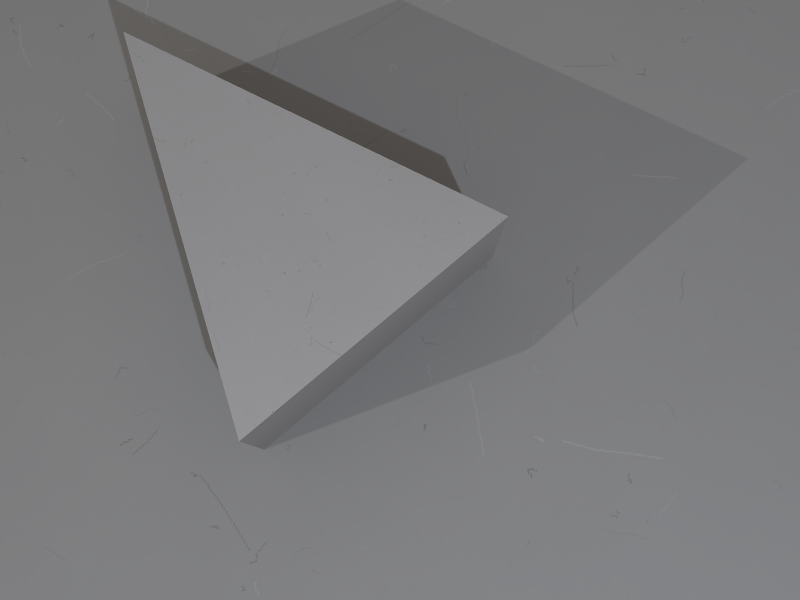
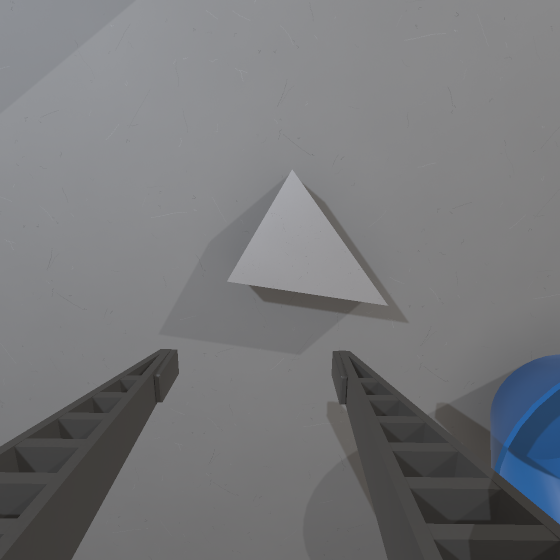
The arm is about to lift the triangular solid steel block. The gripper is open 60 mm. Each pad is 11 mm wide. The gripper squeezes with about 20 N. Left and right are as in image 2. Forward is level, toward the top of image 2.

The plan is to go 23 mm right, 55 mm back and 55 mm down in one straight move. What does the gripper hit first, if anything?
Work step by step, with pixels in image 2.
Path of the gripper's tip: (255, 362) to (302, 404)
Height above the table: 117 mm to 62 mm
Nothing is in the way.
Answer: Nothing
